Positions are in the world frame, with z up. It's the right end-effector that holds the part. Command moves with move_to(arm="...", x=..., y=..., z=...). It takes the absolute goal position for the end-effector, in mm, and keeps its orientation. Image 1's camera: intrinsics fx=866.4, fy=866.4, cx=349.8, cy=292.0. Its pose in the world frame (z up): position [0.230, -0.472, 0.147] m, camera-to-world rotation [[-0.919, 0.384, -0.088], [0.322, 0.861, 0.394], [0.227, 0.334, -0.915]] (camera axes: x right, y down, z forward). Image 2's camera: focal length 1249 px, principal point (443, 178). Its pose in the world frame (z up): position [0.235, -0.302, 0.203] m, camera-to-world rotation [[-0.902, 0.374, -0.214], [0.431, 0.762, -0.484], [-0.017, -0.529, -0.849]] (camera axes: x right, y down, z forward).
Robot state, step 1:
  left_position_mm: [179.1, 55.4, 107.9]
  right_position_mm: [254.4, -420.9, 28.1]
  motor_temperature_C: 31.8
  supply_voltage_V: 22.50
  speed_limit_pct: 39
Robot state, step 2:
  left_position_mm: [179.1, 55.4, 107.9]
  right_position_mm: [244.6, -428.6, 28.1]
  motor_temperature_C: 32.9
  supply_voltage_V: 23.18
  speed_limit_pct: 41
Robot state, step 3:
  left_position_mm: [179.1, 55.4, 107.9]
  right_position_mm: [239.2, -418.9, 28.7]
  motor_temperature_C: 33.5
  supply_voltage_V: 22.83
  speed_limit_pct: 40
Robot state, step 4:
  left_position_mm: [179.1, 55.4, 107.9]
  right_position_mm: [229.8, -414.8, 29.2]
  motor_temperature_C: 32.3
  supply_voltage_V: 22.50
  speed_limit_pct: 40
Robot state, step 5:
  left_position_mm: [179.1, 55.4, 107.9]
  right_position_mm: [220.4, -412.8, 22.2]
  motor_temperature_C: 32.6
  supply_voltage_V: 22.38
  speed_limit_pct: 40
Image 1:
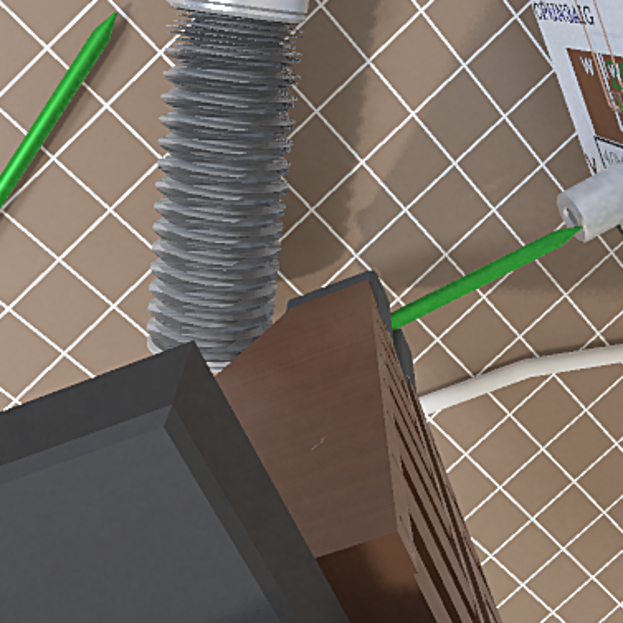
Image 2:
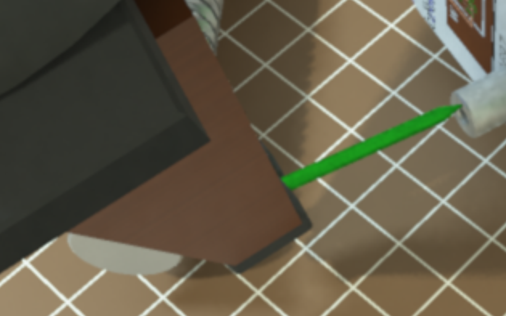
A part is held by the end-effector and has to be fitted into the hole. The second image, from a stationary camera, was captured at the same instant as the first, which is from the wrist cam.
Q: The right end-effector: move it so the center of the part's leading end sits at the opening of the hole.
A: move_to(arm="right", x=220.3, y=-413.0, z=18.4)

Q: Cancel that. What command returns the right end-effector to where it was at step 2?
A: move_to(arm="right", x=244.6, y=-428.6, z=28.1)

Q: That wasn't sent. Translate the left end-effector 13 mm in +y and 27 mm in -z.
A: move_to(arm="left", x=179.1, y=68.4, z=80.9)
